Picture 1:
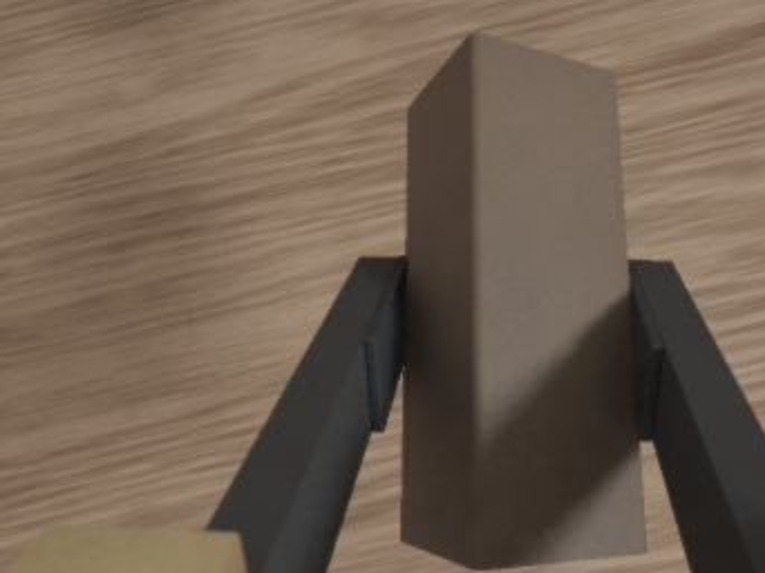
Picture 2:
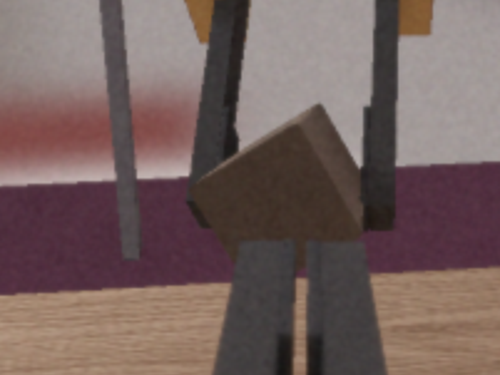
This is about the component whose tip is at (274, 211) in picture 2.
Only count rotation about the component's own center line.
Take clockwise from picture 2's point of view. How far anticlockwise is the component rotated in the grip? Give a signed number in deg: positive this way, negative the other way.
30

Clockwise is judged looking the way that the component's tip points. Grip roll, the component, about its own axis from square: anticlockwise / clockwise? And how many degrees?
clockwise, 30 degrees
